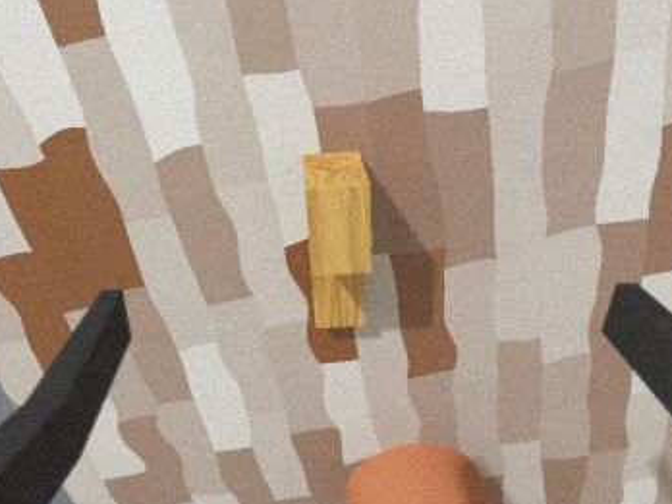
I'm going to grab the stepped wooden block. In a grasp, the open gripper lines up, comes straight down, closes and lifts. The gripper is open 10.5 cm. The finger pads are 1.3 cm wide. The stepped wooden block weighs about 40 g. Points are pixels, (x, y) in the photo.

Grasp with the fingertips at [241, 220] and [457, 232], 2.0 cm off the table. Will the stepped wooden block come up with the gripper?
Yes
